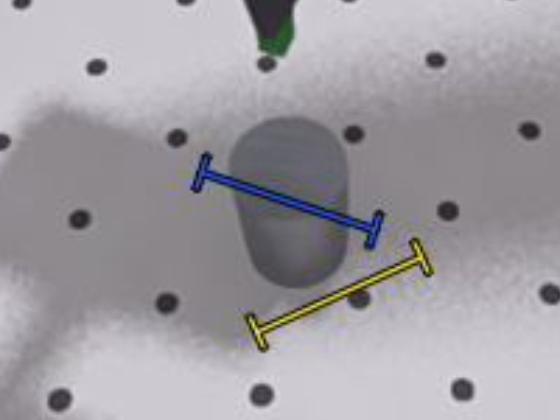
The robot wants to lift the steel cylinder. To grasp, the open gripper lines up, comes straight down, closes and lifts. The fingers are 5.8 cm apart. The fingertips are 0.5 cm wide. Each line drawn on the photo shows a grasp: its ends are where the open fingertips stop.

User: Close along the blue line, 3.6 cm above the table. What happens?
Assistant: It's held firmly, and lifts cleanly.
